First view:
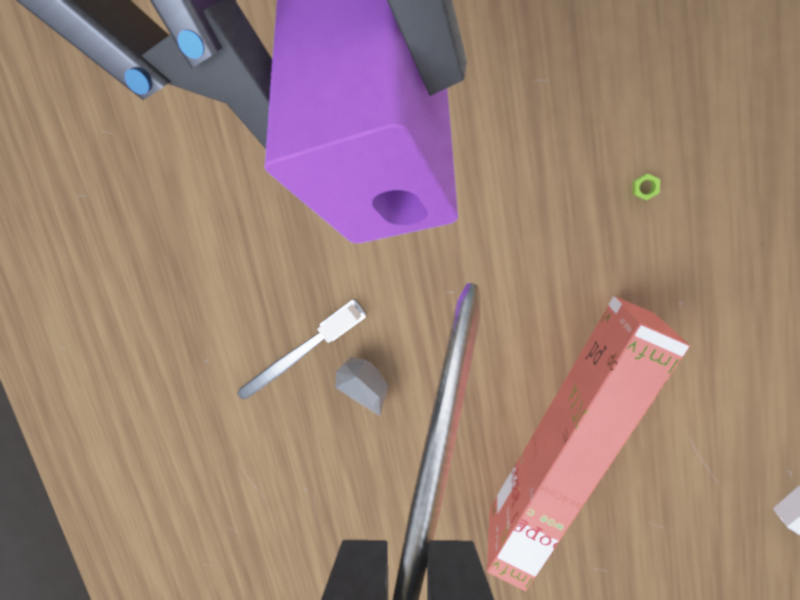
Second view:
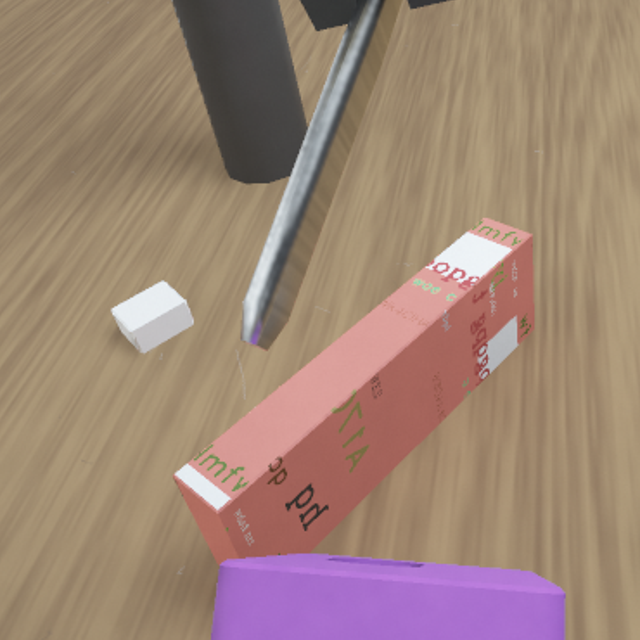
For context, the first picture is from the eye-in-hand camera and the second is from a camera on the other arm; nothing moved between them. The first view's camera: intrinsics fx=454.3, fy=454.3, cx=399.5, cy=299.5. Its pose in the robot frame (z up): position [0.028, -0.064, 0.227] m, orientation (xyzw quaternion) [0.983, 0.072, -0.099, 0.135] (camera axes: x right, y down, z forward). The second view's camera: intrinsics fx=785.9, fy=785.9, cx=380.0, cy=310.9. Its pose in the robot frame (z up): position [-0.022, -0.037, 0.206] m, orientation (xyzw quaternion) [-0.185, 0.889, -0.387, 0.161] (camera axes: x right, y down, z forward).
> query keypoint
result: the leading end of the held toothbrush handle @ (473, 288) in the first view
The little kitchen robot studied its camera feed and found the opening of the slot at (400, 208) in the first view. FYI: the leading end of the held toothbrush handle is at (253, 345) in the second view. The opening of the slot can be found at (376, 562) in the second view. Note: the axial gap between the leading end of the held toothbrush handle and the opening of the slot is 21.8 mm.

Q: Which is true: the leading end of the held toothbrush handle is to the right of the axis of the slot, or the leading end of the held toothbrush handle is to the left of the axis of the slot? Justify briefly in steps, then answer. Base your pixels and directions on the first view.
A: Leading end at (473, 288), slot at (400, 208)
Gap along the axis ≈ 21.8 mm
Pushed straight in, it lands at (463, 181)
Its miss has a component of 64.7 px to the right
Scale that way ≈ 5.01 px/mm
Offset = 64.7 / 5.01 = 12.9 mm
=> right
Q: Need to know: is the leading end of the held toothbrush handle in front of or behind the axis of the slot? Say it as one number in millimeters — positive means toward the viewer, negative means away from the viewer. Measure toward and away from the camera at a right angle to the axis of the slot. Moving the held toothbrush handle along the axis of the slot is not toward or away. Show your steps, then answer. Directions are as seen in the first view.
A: The first view: leading end at (473, 288), slot at (400, 208)
The second view: leading end at (253, 345), slot at (376, 562)
Let g be the gap along the axis, d the offset away from the first view's camera, and s the offset to the right in the first view
s ≈ 12.9 mm
In the first view it looks 14.2 mm out along the axis: 0.87 g + 0.5 d - 0.04 s = 14.2
In the second view it looks 21.7 mm out along the axis: 1.0 g + 0.03 d + 0.01 s = 21.7
Solving: g = 21.8 mm, d = -8.5 mm
=> 8.5
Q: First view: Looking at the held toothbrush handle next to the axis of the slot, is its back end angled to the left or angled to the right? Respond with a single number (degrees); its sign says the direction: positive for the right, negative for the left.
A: -16
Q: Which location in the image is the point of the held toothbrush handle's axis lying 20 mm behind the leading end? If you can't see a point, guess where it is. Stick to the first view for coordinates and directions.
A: (448, 401)
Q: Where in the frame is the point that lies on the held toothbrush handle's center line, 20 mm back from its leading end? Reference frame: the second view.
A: (315, 180)
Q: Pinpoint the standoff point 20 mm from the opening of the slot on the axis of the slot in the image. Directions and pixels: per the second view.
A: (390, 376)
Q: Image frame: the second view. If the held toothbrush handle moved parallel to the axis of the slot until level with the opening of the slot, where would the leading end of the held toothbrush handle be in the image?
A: (229, 551)
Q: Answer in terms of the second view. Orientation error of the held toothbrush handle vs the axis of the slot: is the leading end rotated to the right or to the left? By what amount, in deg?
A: 14° left
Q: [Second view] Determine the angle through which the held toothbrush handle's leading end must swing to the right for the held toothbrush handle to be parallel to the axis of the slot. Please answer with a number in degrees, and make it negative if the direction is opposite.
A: 14
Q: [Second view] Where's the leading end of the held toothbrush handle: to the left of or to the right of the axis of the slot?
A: left
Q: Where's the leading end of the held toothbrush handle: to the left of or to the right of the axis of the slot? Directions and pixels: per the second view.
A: left
